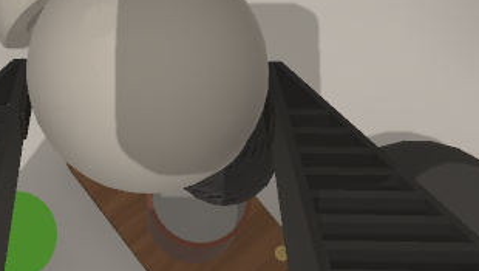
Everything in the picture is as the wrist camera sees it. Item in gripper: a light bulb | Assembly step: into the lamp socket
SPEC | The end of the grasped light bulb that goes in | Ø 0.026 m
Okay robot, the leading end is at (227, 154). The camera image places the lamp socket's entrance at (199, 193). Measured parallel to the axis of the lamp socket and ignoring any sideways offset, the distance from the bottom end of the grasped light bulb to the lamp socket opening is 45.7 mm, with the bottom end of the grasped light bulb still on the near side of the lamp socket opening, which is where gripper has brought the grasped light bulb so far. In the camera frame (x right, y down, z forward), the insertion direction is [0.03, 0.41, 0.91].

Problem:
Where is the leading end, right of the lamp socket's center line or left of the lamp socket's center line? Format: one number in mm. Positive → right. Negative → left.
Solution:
4.0
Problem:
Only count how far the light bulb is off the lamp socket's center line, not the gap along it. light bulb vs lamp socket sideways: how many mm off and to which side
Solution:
4.0 mm, right
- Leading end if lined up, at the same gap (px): (210, 158)
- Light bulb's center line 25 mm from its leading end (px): (195, 120)
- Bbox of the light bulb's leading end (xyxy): [180, 107, 275, 203]
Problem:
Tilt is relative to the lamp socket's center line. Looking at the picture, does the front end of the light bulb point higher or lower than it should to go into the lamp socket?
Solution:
lower
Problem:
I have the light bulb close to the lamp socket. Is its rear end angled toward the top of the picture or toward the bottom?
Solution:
Top
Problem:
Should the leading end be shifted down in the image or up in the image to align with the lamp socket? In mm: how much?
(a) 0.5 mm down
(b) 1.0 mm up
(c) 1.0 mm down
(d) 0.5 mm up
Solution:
c
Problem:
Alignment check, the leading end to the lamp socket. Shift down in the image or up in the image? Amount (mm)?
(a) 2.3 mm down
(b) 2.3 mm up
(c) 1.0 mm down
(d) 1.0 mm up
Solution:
c
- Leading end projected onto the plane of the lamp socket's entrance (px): (213, 190)
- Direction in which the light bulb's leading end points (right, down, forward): [0.38, 0.45, 0.81]
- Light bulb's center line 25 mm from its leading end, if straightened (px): (237, 127)
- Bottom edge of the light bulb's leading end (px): (228, 203)
